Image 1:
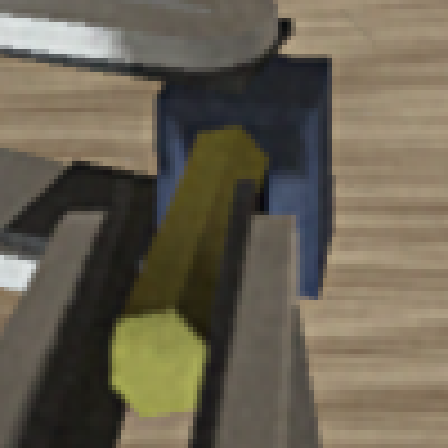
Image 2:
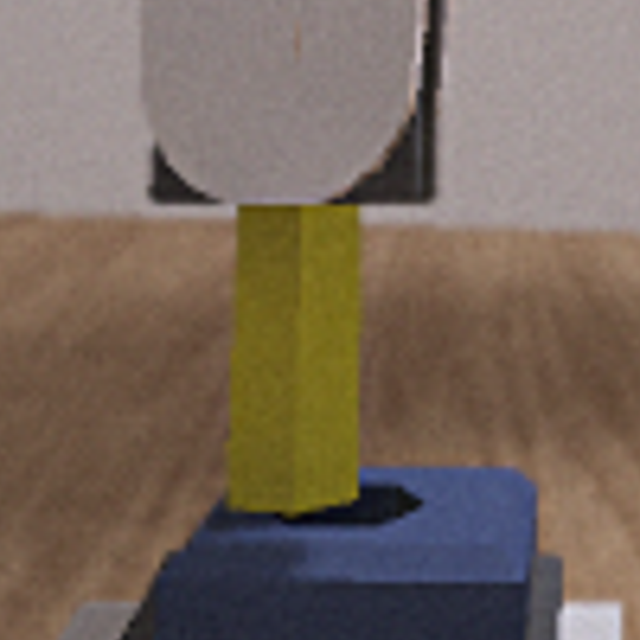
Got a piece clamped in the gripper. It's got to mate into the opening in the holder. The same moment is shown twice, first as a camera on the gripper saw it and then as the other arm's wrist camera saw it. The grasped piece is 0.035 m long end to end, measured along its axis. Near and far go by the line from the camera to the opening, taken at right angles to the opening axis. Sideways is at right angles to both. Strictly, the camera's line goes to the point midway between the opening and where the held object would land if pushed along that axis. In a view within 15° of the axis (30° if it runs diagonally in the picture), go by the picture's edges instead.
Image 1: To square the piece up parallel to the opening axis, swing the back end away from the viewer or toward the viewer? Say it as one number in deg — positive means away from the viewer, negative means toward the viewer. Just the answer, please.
2
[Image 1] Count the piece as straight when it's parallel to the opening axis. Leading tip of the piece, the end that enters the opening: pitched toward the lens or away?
Away
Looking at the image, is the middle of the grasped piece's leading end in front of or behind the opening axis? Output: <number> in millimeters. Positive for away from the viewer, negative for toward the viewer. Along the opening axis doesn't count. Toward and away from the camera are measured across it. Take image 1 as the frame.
-3.7
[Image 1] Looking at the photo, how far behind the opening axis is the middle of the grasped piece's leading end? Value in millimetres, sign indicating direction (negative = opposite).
-3.7
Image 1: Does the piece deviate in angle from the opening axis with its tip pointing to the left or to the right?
Left
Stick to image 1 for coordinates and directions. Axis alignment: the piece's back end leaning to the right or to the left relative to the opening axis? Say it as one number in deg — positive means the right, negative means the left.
2
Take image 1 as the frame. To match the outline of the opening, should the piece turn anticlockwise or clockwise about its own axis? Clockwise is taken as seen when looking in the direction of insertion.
Anticlockwise
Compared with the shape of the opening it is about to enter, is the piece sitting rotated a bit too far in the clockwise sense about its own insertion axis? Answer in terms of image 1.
Yes
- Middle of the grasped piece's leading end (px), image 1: (227, 165)
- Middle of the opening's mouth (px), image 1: (227, 194)
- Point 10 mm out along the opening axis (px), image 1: (208, 243)
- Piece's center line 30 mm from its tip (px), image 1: (170, 328)
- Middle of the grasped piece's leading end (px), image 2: (291, 494)
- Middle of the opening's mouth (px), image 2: (343, 504)
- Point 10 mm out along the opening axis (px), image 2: (348, 357)
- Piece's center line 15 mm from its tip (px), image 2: (296, 276)
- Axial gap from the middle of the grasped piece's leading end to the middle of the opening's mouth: 0.6 mm
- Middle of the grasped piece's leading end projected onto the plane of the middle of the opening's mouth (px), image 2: (290, 502)
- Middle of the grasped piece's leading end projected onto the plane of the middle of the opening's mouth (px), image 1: (228, 163)
